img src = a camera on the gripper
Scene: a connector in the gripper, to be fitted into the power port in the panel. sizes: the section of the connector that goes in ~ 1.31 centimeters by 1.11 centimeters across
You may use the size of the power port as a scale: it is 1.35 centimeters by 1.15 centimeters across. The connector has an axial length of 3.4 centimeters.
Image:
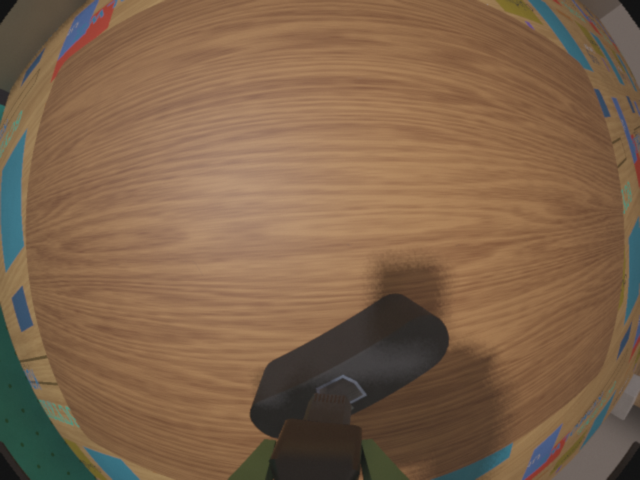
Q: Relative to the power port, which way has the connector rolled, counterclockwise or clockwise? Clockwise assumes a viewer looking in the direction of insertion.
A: clockwise
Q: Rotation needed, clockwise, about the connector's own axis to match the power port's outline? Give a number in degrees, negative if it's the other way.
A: -32
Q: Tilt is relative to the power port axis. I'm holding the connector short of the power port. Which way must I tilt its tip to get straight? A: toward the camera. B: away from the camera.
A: B
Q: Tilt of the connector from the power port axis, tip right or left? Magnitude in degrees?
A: right, 11°
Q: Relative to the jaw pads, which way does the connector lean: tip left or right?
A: right
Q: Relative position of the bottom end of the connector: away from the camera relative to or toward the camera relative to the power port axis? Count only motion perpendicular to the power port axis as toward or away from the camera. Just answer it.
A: toward
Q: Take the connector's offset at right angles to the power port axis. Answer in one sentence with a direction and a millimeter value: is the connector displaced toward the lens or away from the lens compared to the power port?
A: It is displaced 4.2 mm toward the lens.
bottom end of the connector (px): (330, 406)
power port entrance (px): (339, 393)
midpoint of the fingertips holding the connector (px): (318, 446)
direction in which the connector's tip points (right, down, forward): [0.17, -0.09, 0.98]
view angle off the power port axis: 39°
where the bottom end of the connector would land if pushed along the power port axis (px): (328, 386)
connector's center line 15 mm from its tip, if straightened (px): (333, 440)
